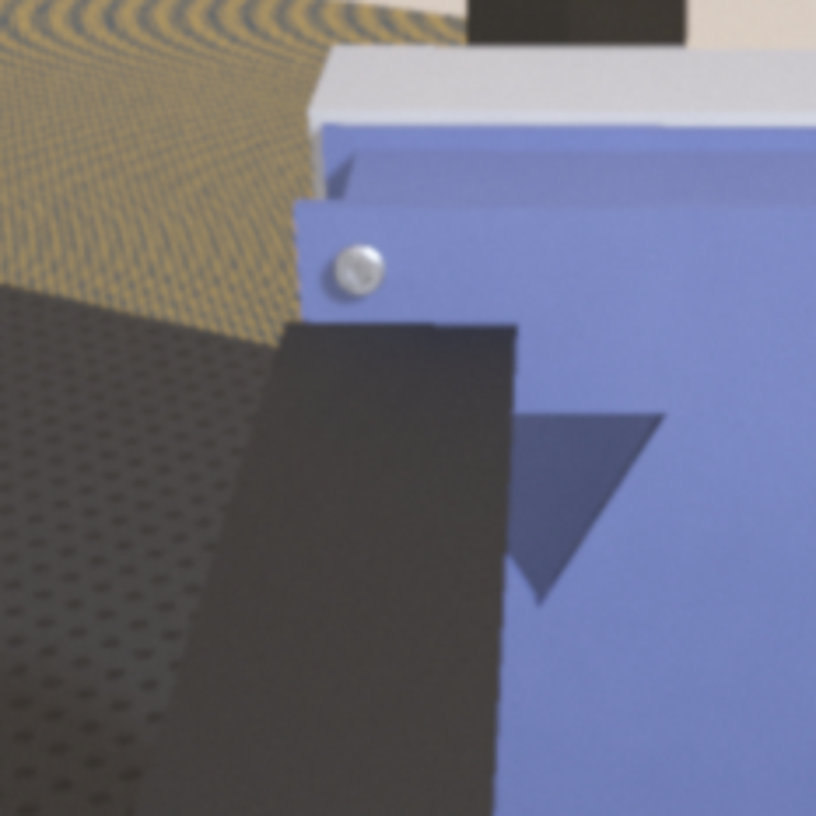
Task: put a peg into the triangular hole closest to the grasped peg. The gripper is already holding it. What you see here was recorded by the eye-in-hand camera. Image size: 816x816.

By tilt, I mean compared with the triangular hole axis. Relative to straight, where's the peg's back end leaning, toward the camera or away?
It's leaning away from the camera.
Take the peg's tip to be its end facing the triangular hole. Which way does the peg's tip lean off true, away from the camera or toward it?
Toward
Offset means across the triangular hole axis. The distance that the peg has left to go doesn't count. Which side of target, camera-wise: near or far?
Near.
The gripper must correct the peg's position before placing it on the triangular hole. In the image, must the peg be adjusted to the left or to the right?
To the right
